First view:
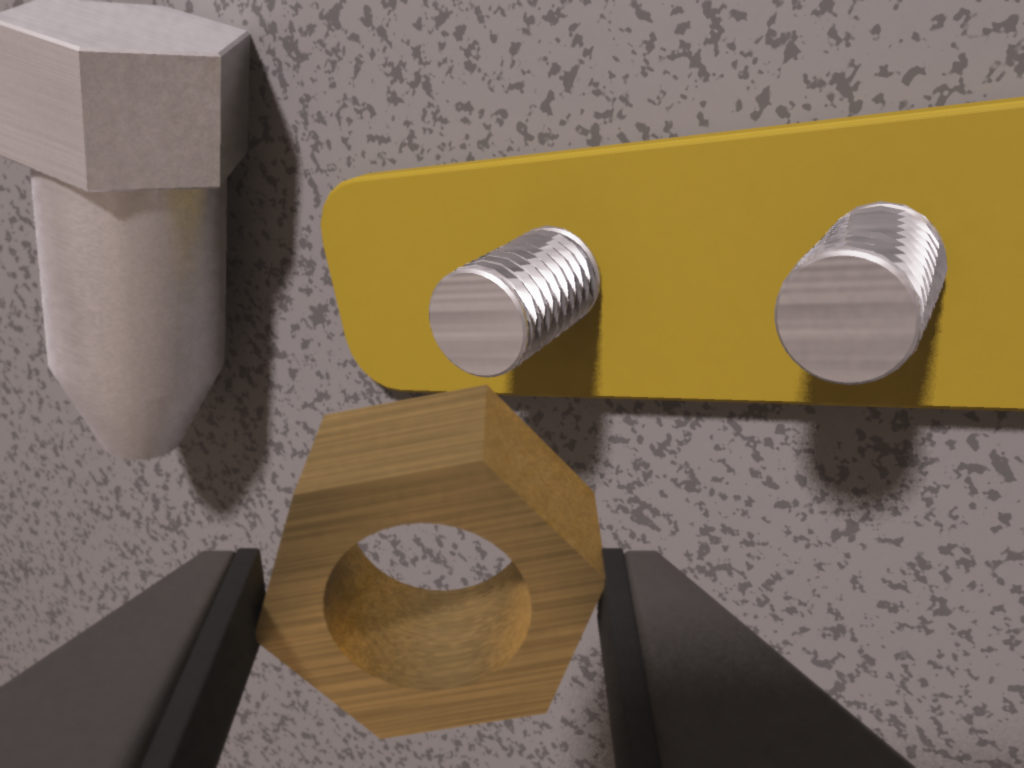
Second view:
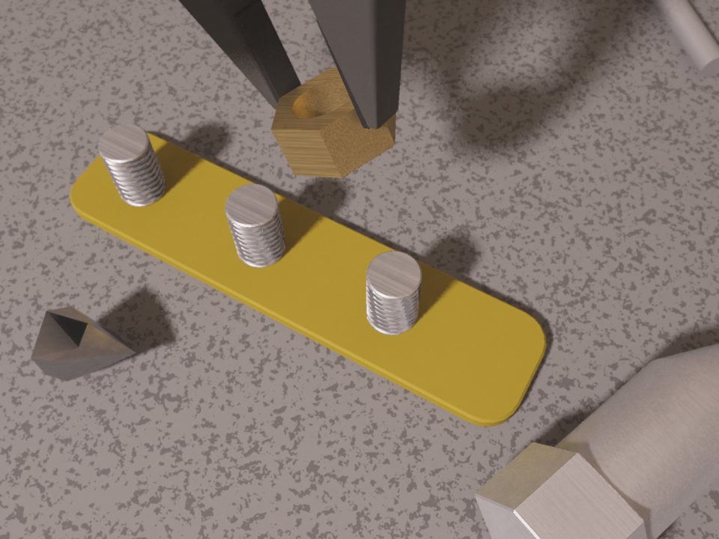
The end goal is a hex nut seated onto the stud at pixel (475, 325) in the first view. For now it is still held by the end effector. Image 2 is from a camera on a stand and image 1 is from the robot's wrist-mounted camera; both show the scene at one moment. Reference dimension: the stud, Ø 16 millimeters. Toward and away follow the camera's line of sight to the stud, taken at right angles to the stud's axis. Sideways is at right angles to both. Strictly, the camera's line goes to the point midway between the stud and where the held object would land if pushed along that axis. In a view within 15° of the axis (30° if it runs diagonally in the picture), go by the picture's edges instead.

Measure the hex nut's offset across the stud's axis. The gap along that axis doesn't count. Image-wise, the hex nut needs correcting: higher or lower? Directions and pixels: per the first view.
Higher

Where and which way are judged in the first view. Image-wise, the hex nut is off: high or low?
Low

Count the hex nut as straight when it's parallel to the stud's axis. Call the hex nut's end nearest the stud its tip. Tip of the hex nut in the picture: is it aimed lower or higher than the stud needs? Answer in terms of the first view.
higher

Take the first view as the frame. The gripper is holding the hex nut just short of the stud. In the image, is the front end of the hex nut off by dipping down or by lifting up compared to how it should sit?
up

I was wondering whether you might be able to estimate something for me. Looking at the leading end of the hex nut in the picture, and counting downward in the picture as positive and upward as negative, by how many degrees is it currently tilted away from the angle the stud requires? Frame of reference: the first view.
-19°

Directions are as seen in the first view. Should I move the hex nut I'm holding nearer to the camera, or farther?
I should move it farther.

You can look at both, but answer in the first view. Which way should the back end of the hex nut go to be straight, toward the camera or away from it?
Away from the camera, by 21°.
